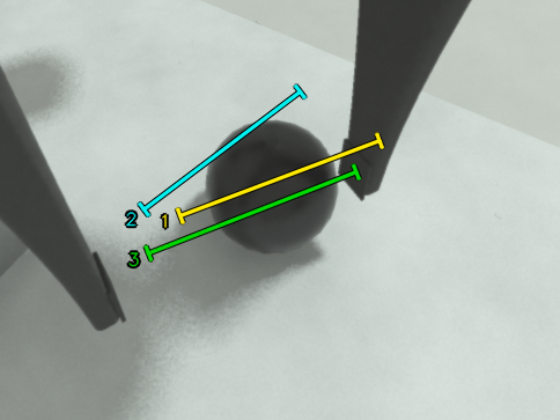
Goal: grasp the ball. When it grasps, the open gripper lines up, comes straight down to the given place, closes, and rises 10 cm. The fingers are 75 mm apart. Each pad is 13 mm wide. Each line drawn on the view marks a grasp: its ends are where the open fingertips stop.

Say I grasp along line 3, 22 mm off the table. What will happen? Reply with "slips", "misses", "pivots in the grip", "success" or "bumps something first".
success
